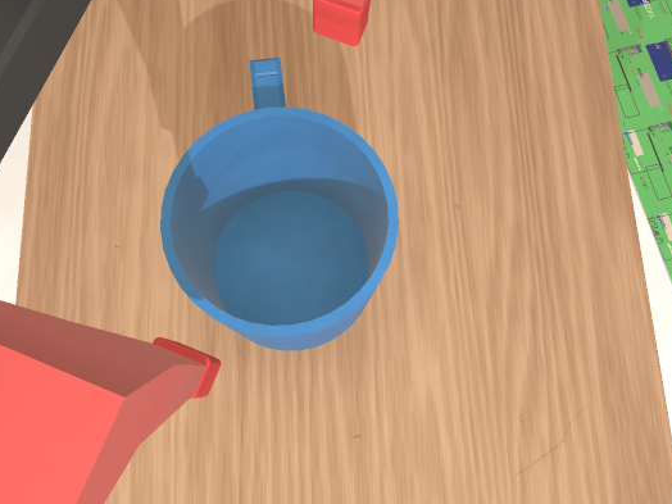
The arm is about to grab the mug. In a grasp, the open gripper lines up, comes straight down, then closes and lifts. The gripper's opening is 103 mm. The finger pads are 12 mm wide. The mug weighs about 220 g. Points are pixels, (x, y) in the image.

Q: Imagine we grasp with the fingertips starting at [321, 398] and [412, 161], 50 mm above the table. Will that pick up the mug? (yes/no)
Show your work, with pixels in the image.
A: Way in: clear.
The fingers overlap it by 39 mm from their tips.
They meet a corner or a slope.
That's too steep for friction to hold.
Answer: no
